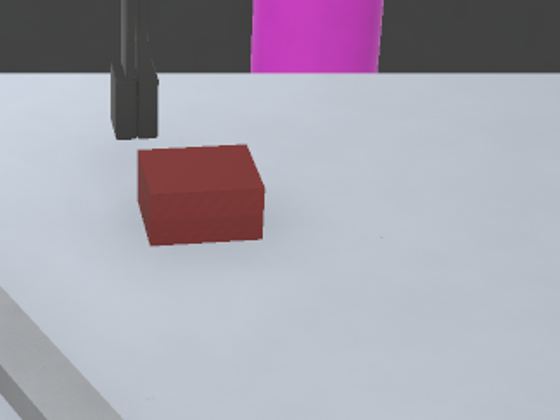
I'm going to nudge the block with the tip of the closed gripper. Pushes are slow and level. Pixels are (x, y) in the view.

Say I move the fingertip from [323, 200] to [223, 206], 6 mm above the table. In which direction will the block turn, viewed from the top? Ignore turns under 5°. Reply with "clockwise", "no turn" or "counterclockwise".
no turn
